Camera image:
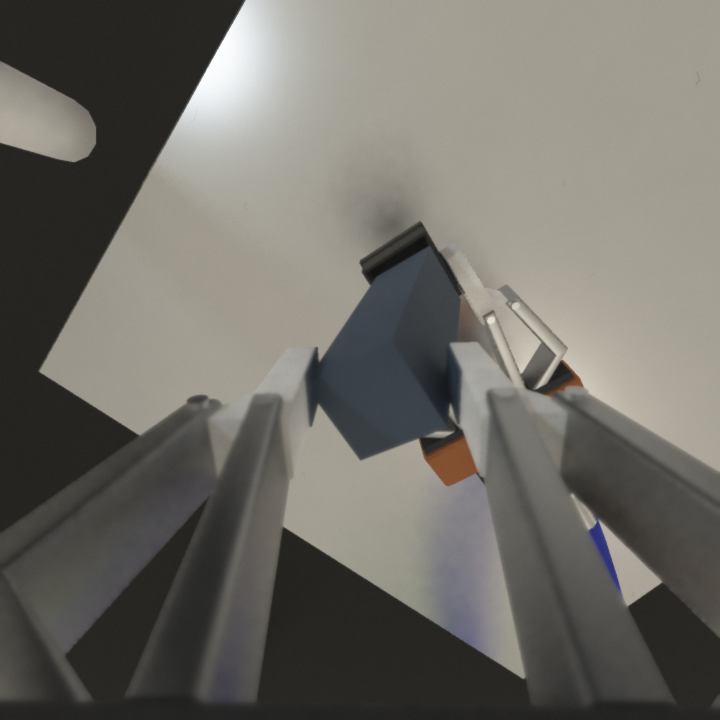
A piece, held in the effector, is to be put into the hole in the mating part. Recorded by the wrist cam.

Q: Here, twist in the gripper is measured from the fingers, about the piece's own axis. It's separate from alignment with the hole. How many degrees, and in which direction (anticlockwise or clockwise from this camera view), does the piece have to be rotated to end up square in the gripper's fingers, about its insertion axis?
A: 31°, clockwise
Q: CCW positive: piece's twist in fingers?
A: +31°
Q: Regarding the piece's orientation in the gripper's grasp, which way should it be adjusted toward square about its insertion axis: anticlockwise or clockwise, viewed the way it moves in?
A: Clockwise
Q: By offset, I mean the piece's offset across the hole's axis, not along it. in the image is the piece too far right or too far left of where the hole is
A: too far right
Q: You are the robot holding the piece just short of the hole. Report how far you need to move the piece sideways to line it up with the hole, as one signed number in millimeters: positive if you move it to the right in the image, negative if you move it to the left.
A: -2.0 mm
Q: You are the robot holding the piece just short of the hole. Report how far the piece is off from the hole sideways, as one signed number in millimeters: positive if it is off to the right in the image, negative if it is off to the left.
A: +2.0 mm
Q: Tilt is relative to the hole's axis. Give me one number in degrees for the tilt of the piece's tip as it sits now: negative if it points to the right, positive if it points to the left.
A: -11°
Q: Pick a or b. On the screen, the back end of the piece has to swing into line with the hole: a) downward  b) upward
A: b
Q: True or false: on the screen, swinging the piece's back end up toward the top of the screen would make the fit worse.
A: False
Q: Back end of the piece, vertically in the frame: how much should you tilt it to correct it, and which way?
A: 7°, up
